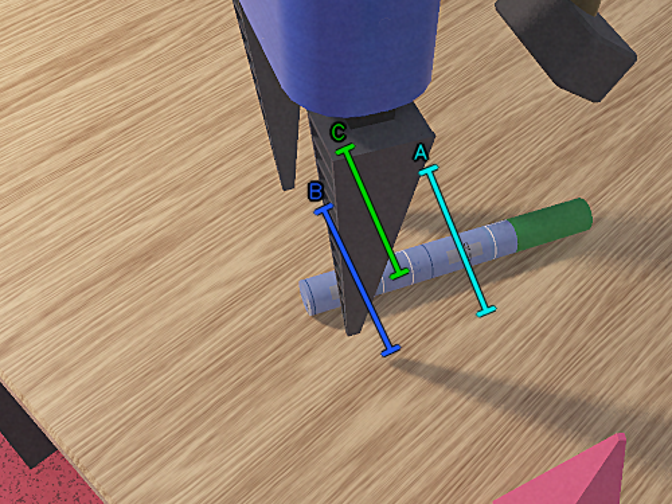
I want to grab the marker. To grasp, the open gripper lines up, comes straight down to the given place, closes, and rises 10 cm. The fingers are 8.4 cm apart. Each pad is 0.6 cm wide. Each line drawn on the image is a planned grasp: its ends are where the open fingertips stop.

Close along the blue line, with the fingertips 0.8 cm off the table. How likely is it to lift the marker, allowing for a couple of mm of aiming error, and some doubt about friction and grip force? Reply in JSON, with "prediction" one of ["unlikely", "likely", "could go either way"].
{"prediction": "likely"}
